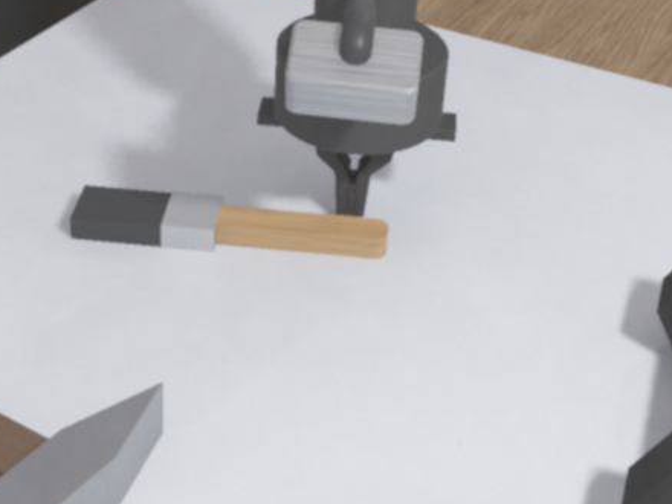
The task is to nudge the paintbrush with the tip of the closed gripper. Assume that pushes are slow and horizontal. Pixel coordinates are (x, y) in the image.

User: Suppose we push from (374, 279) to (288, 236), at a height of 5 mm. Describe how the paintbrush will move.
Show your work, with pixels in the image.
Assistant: In the image, it goes mostly left.
The center of mass is at (215, 223).
The push's line passes above the center of mass.
Pushing left, above the center of mass, turns it counterclockwise.
Answer: It slides, and turns counterclockwise by about 10° (seen from above).
